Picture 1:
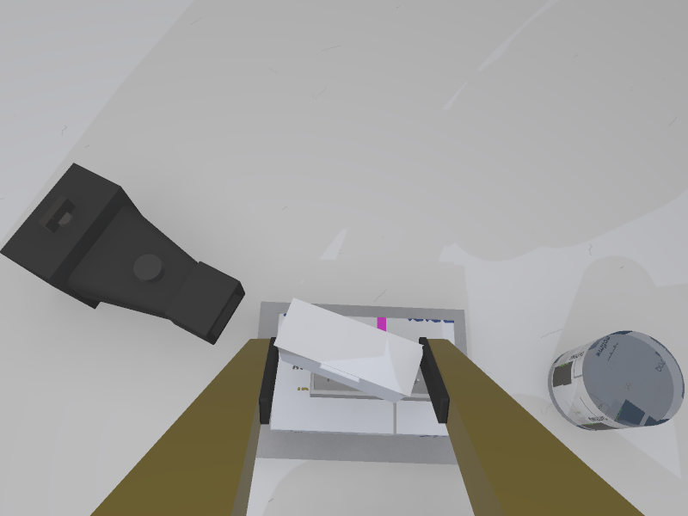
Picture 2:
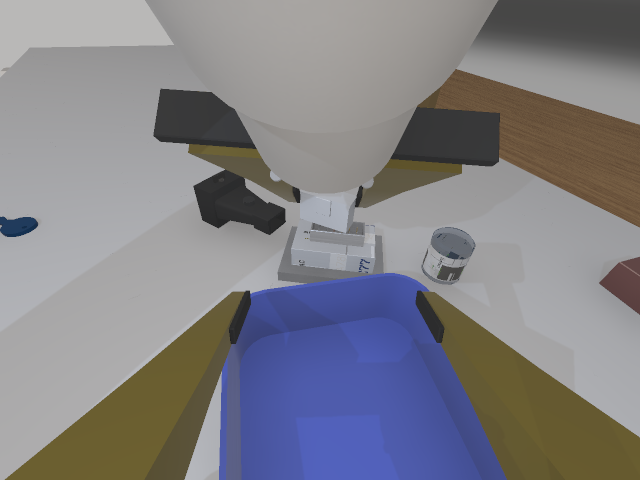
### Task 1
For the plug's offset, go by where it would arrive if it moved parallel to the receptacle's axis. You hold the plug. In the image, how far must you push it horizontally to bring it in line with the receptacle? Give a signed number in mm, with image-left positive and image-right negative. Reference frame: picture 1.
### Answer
-9.8 mm

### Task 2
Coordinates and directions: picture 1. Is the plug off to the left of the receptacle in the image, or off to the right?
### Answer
It's off to the left.

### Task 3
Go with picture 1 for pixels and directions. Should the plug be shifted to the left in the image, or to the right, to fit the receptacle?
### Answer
It should be shifted to the right.

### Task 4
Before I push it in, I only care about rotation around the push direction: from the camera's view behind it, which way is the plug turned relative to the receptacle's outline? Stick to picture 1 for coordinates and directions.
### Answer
Clockwise

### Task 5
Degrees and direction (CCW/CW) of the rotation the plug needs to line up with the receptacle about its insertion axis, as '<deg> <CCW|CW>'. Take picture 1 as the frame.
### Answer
18 CCW

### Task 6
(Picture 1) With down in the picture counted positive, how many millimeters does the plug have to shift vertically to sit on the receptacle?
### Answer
2.0 mm

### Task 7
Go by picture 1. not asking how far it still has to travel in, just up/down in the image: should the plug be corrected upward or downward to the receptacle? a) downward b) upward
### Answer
a

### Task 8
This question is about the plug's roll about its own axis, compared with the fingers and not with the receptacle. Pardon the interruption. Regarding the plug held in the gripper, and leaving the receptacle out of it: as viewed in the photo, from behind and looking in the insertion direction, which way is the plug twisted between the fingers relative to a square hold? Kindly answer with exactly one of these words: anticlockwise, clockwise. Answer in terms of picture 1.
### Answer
clockwise

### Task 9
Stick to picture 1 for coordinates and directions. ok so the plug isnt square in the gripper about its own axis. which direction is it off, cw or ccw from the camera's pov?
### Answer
cw

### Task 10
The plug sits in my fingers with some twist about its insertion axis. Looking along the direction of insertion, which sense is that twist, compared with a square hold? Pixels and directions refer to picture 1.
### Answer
Clockwise
